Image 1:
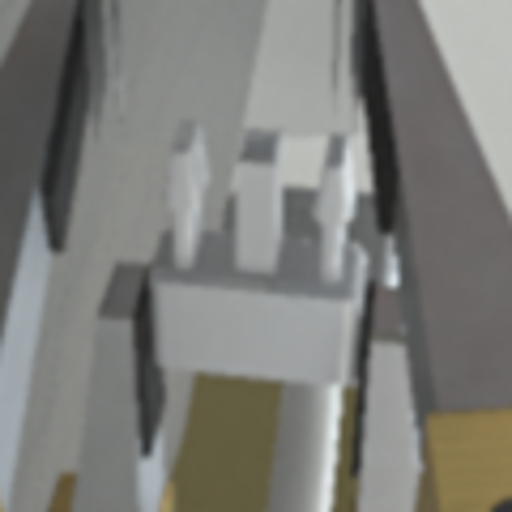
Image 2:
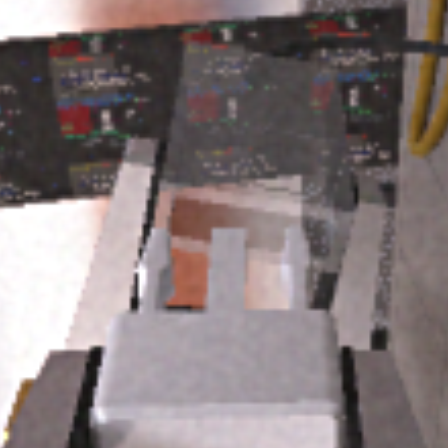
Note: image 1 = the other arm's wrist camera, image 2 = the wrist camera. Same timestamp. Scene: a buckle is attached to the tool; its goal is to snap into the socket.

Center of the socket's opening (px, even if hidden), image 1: (229, 105)
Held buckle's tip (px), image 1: (260, 142)
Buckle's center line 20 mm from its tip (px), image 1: (259, 266)
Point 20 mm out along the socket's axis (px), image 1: (231, 236)
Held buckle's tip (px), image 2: (229, 243)
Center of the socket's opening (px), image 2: (252, 229)
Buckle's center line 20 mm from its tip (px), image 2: (224, 342)
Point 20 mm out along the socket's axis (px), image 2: (249, 318)
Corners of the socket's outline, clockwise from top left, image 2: (173, 196), (338, 222), (327, 260), (166, 235)
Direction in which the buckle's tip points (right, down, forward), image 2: [-0.09, -0.51, 0.86]
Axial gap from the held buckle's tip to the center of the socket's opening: 7.6 mm
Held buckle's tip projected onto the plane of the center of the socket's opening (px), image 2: (231, 212)
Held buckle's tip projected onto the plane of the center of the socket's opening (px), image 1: (260, 91)

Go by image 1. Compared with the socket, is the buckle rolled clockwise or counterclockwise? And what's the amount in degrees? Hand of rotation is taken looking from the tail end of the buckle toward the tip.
11° counterclockwise

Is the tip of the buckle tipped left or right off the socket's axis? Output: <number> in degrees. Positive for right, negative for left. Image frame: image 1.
1

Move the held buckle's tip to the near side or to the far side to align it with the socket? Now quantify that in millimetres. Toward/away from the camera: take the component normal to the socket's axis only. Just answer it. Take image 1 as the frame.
2.1 mm to the near side
